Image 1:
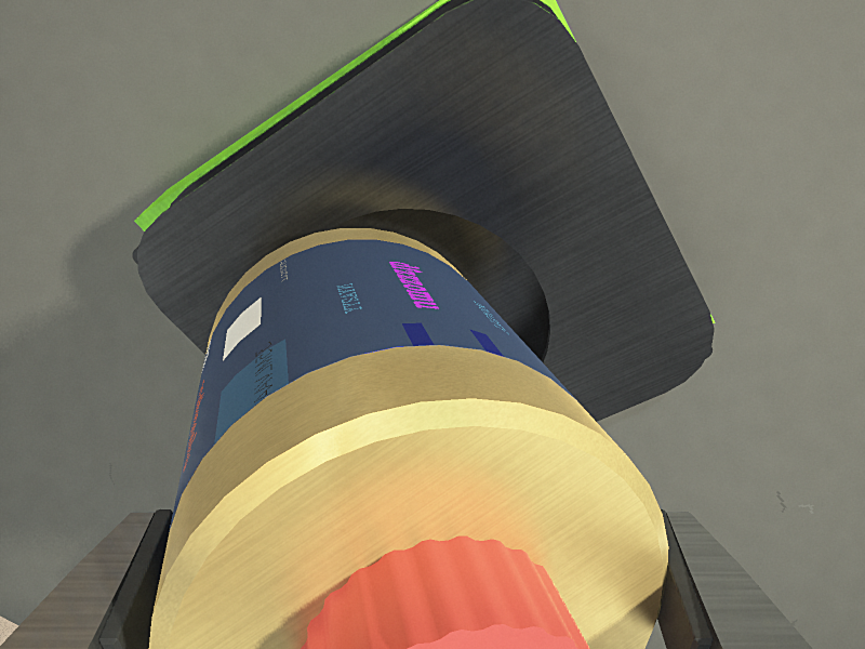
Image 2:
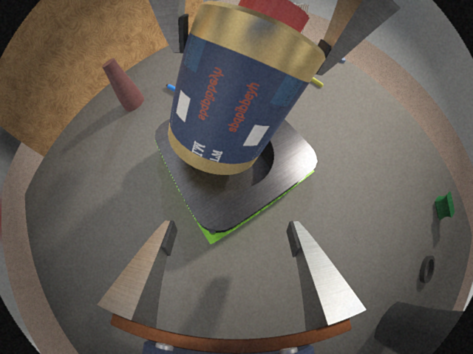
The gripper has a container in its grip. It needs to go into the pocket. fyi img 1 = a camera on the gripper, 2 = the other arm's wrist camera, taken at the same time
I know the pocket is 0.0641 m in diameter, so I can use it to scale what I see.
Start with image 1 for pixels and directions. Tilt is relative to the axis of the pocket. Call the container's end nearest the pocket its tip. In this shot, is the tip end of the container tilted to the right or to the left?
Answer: It's tilted to the left.
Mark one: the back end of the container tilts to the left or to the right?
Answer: right
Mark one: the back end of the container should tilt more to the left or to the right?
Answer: left
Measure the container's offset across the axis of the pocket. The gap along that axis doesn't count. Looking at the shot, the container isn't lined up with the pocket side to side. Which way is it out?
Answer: Left
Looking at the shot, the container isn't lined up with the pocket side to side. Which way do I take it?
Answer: Right
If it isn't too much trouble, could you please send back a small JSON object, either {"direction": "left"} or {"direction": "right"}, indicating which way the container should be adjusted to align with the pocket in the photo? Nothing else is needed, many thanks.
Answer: {"direction": "right"}
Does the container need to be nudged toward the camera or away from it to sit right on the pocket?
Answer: Toward it
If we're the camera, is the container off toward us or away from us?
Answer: away from us
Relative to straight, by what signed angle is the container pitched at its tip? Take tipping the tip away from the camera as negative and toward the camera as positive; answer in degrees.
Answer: -14°
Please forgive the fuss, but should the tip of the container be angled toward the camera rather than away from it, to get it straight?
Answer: Yes
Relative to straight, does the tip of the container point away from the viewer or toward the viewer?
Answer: away
